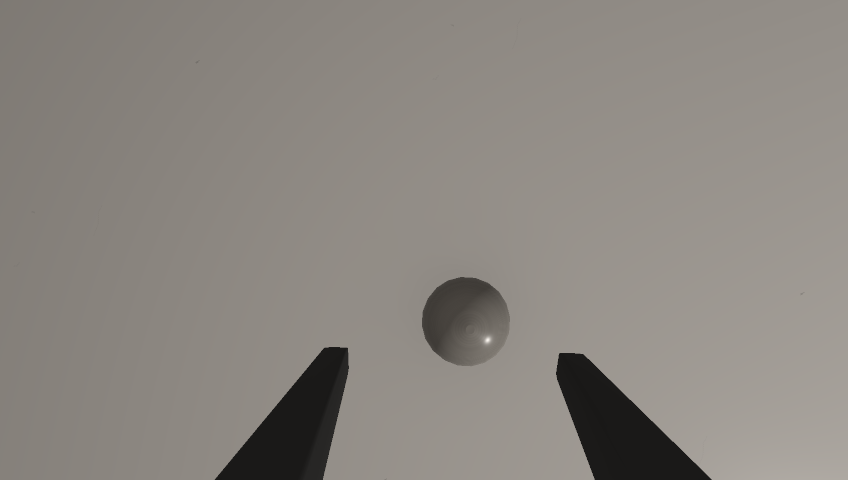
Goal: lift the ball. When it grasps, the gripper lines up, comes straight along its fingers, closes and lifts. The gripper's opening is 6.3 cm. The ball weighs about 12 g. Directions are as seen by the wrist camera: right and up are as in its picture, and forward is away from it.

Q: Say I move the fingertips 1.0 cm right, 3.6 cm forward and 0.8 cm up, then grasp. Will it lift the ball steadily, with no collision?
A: Yes

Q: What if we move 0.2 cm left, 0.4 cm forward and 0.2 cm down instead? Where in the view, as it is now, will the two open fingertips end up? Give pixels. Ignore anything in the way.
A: (345, 362) and (548, 367)

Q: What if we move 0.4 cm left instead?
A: (336, 358) and (545, 363)

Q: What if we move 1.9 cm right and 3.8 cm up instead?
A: (411, 232) and (620, 237)

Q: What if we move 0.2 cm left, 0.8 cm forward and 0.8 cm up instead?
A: (347, 327) and (543, 332)
